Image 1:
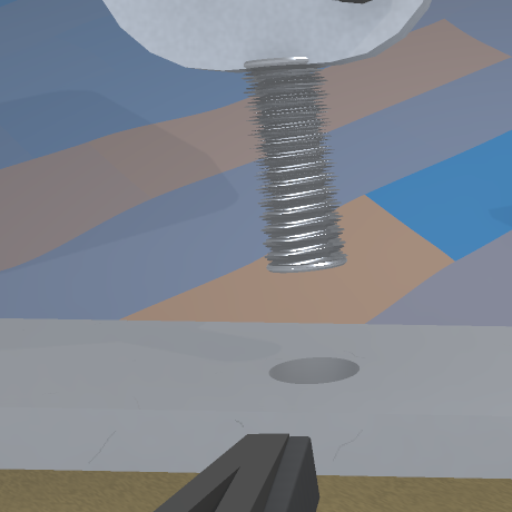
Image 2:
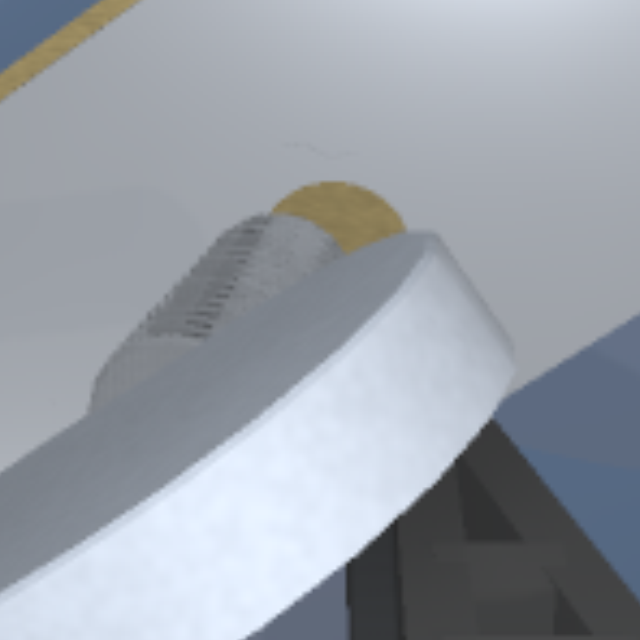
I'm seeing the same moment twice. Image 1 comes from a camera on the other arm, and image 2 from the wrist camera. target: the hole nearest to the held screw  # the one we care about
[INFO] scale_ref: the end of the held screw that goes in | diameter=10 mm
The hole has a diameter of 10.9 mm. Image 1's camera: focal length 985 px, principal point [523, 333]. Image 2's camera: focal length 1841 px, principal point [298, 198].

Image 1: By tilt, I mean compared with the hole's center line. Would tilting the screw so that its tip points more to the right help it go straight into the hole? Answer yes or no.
no

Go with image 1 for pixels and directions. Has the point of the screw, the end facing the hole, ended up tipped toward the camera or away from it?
Toward the camera

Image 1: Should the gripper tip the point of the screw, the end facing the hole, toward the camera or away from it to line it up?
Away from it

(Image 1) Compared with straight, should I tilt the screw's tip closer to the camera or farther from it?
Farther from the camera.

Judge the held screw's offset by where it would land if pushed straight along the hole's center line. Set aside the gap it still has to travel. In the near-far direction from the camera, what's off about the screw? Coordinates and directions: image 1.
It's too far from the camera.

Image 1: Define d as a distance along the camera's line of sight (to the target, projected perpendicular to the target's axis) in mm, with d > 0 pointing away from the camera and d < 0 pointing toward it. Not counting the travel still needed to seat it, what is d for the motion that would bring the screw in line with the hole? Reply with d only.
-3
